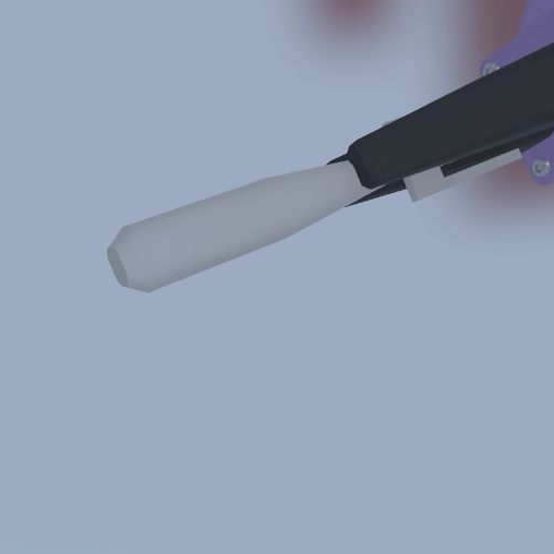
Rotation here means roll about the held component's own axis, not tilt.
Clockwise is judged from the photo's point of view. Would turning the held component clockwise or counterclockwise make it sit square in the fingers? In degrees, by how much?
6° counterclockwise
